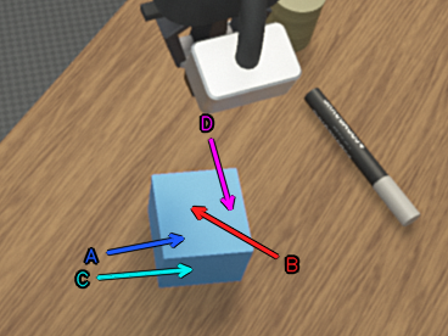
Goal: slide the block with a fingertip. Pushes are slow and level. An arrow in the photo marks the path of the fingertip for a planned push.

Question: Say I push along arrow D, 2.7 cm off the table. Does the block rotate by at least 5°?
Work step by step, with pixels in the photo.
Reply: The push goes from (211, 140) to (230, 208).
In the photo, it goes mostly down.
The center of mass is at (197, 228).
The push's line passes right of the center of mass.
Pushing down, right of the center of mass, turns it clockwise.
Answer: Yes.
